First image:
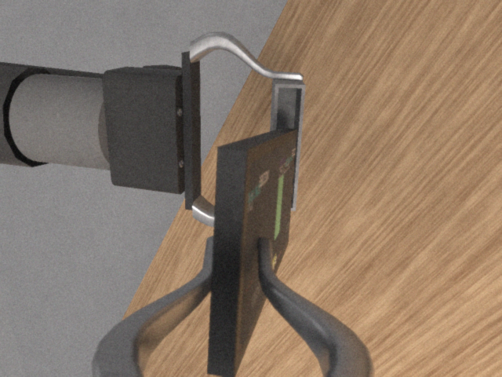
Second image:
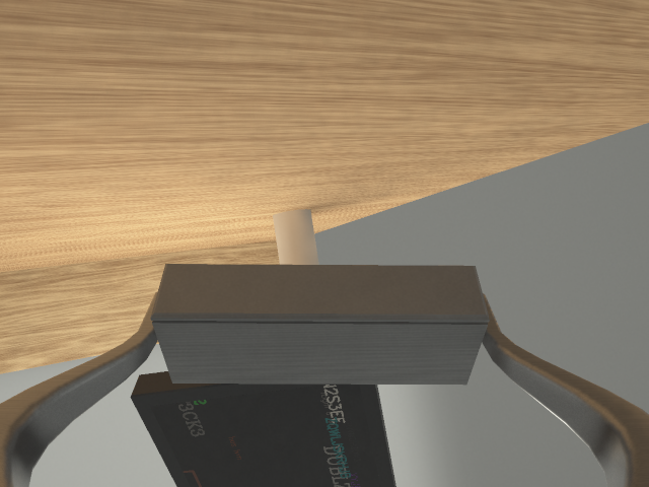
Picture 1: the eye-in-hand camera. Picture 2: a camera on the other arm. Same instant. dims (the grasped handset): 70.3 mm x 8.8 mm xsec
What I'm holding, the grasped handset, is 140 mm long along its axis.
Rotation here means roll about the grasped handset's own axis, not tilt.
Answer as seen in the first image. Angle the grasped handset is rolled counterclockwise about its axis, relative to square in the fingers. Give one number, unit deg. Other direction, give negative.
-1.2
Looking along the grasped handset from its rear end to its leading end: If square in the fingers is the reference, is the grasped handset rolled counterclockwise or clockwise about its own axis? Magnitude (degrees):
Clockwise, 1.2°
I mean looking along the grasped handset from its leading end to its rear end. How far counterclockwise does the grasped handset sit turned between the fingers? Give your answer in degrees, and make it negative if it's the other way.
1.2
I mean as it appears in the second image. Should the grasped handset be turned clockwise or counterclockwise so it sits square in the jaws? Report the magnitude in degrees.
Clockwise, 1.2°
